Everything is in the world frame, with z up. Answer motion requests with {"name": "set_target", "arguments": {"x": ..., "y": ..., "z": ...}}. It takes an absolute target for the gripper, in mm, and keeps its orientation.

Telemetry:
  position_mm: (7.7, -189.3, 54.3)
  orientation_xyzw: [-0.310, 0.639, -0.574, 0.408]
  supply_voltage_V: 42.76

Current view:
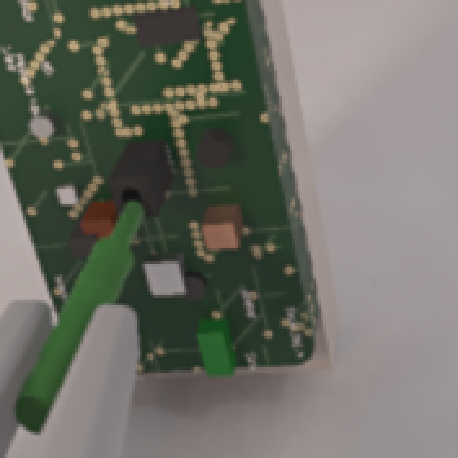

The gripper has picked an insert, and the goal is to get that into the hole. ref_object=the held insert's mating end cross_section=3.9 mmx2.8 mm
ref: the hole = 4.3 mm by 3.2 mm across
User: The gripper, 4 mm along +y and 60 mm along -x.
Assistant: {"name": "set_target", "arguments": {"x": -52.3, "y": -185.3, "z": 54.3}}
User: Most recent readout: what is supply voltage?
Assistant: 42.76 V
